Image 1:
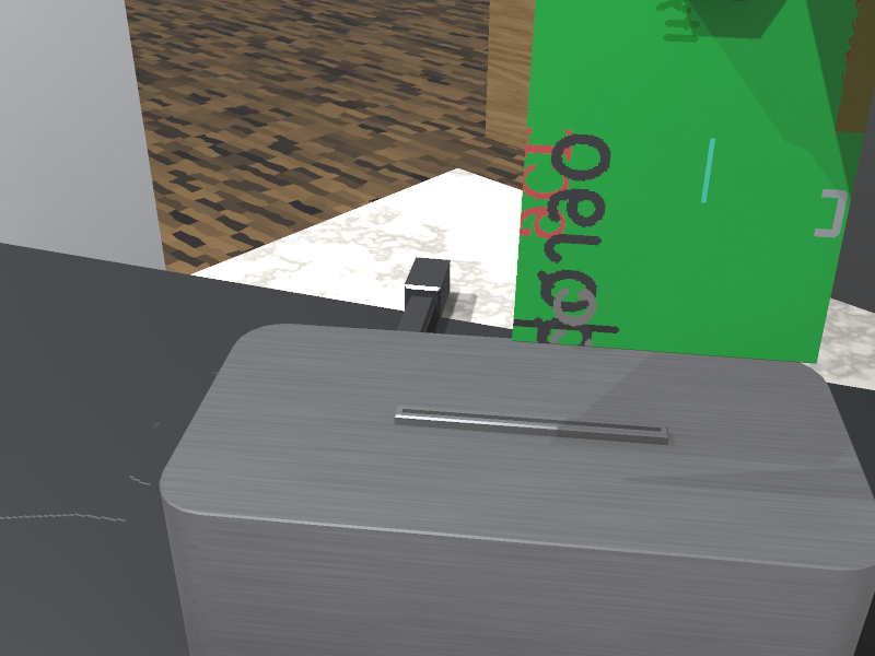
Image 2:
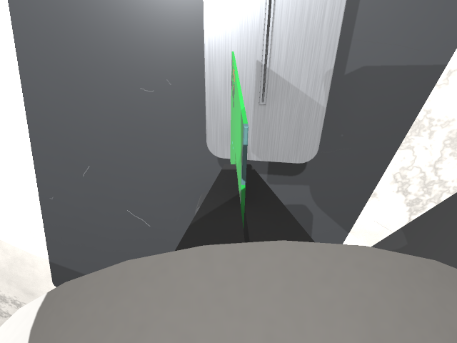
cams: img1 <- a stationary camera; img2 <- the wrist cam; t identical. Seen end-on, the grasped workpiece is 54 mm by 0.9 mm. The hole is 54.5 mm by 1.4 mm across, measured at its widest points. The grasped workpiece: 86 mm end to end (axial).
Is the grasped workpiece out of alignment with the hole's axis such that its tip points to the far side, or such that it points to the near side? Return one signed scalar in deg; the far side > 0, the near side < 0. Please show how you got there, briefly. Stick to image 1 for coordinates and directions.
If it were straight, the grasped workpiece would be seen about 59° from end-on
It's seen about 66° from end-on
Its tail end leans 66 - 59 = 7° to the far side, so its tip points to the near side
Answer: -7
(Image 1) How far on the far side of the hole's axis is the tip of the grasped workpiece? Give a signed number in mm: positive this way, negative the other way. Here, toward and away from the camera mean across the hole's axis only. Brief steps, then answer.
Tip at [661, 351], hole at [530, 420]
Gap along the axis ≈ 28.3 mm
Pushed straight in, it lands at [643, 474]
Its miss has a component of 39.9 px to the near side
Scale that way ≈ 3.0 px/mm
Offset = 39.9 / 3.0 = 13.3 mm
Answer: -13.3
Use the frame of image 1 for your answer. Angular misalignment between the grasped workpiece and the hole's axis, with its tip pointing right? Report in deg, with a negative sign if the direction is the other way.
0
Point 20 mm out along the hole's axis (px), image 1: [535, 339]
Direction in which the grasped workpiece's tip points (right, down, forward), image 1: [-0.03, 0.92, 0.40]
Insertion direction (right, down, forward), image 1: [-0.01, 0.86, 0.51]
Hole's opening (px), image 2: [266, 52]
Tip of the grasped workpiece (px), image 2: [231, 109]
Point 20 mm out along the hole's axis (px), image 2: [266, 59]
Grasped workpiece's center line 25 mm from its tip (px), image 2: [233, 129]
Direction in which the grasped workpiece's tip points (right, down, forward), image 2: [0.00, -0.50, 0.86]
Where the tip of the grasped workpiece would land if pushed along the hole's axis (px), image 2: [237, 93]
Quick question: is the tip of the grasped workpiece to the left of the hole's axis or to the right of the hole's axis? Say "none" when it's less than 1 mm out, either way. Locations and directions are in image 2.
Left
